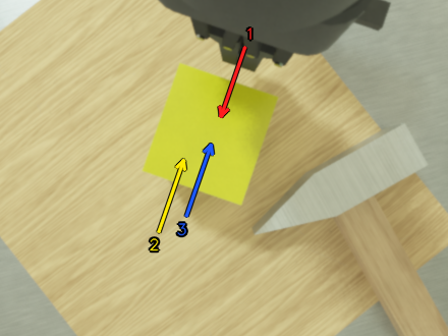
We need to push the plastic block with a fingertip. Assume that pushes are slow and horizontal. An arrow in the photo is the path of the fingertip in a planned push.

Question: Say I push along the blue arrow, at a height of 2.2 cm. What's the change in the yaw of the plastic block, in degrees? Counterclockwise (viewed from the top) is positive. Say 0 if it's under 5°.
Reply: 0
